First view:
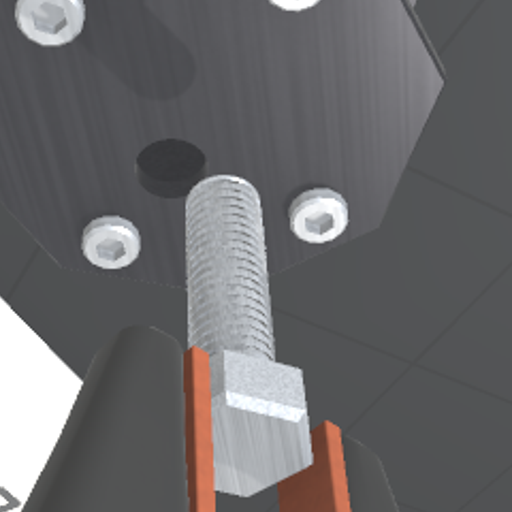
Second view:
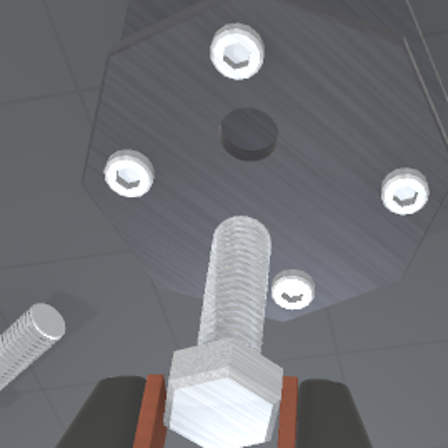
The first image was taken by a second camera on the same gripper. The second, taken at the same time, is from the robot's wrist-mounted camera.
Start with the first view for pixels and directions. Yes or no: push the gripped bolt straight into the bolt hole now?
No. Move the gripped bolt 5.4 mm left and 5.7 mm to the far side. Then slide it straight in.

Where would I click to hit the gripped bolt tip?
(222, 203)

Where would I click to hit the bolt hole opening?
(171, 169)

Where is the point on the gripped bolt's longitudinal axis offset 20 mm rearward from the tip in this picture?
(230, 341)

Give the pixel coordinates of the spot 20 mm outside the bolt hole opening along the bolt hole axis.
(173, 289)

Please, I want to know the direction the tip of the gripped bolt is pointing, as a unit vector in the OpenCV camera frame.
[-0.02, -0.74, 0.67]

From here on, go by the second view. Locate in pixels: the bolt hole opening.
(248, 135)

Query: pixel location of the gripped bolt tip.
(242, 238)

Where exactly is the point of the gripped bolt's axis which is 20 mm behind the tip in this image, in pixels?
(230, 336)

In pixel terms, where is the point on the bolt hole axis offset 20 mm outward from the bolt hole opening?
(237, 218)

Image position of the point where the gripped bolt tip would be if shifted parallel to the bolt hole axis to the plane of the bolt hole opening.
(249, 183)

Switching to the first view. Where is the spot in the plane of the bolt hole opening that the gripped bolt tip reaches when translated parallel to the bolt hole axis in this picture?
(218, 125)

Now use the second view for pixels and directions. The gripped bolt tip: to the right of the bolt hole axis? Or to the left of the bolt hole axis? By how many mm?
1.0 mm right

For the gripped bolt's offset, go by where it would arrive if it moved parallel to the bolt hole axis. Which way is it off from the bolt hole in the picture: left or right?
Right
